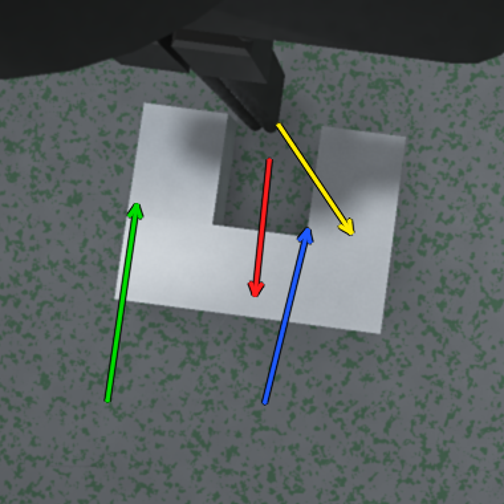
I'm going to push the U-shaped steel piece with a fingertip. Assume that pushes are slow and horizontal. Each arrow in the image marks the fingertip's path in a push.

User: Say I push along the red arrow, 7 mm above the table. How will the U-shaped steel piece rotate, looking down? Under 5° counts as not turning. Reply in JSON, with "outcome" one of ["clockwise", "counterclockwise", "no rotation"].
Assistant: {"outcome": "no rotation"}
